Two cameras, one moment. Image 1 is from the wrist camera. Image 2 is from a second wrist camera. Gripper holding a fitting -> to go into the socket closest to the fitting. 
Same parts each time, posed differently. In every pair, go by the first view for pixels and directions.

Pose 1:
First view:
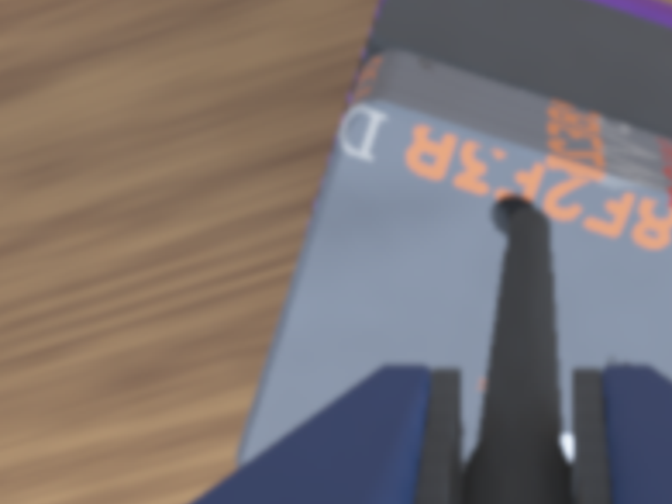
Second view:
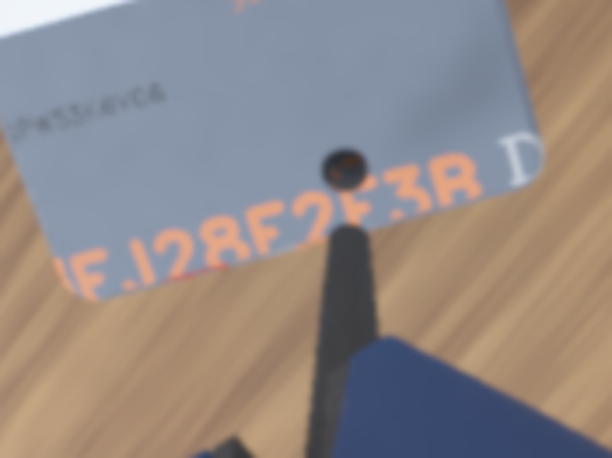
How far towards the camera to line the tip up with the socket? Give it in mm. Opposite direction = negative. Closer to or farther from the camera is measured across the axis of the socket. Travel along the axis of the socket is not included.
-3
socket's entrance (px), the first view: (513, 216)
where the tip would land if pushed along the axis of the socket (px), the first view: (530, 188)

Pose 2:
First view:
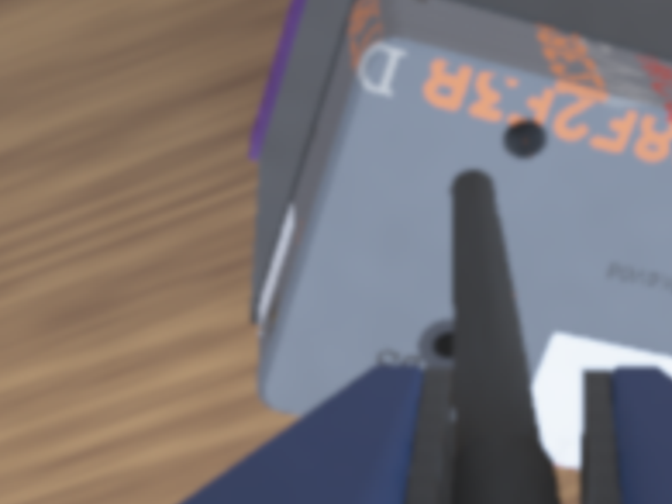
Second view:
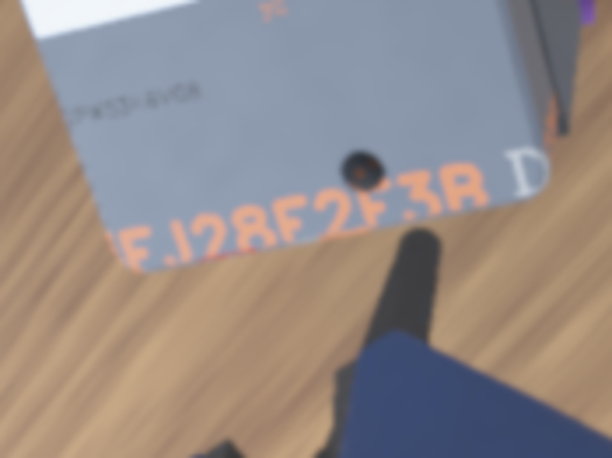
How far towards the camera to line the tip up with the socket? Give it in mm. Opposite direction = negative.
-7
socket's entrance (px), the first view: (525, 139)
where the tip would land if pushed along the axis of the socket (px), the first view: (452, 106)

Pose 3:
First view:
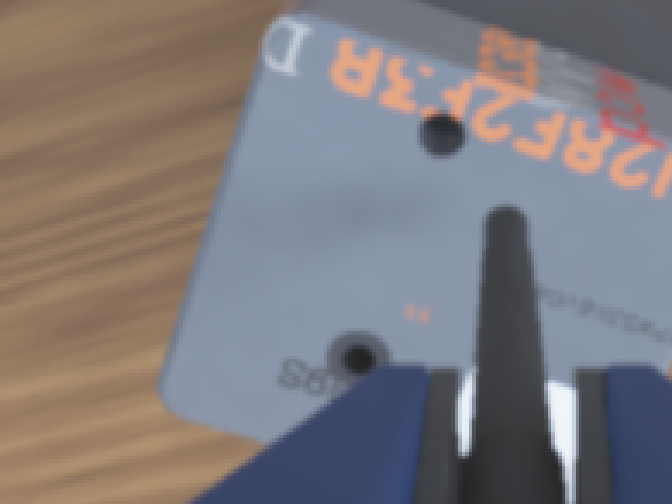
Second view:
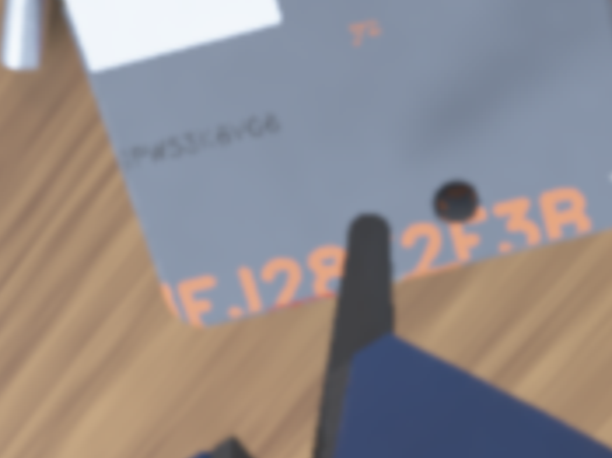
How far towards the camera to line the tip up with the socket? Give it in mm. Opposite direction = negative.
5
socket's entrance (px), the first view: (441, 135)
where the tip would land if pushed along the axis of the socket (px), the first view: (508, 188)
